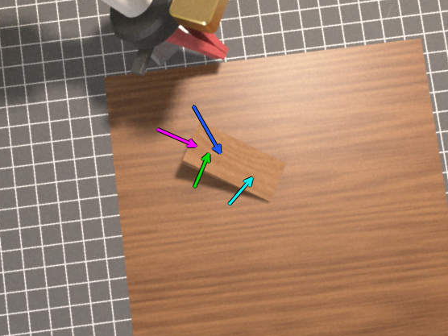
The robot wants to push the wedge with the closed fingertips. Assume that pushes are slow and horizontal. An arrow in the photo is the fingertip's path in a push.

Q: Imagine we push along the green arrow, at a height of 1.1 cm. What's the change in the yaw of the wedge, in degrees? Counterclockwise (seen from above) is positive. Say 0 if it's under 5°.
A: -23
